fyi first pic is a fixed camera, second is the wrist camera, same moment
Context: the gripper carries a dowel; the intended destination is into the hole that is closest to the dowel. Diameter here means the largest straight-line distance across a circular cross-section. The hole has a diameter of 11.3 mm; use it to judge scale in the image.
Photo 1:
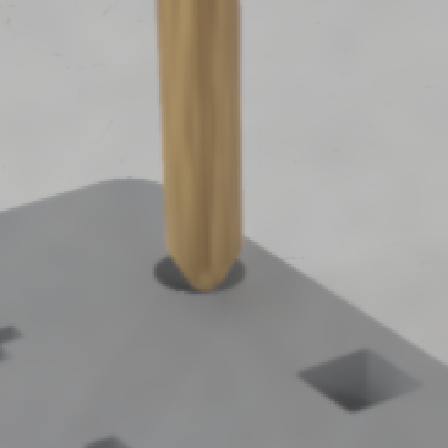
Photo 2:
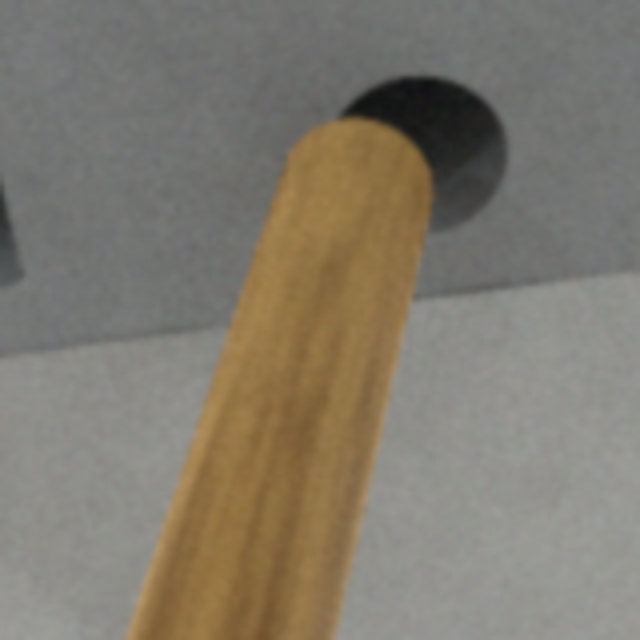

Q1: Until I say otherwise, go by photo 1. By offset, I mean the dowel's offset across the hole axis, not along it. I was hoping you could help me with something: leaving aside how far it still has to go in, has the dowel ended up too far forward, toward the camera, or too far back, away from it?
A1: forward
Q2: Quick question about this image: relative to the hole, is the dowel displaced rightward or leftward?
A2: It's displaced rightward.
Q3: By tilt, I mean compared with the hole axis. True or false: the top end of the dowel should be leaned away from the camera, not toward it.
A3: True
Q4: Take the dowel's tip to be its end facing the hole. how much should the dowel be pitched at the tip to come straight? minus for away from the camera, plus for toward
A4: +10°
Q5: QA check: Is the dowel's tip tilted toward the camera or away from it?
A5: The tip is tilted 10° away from the camera.
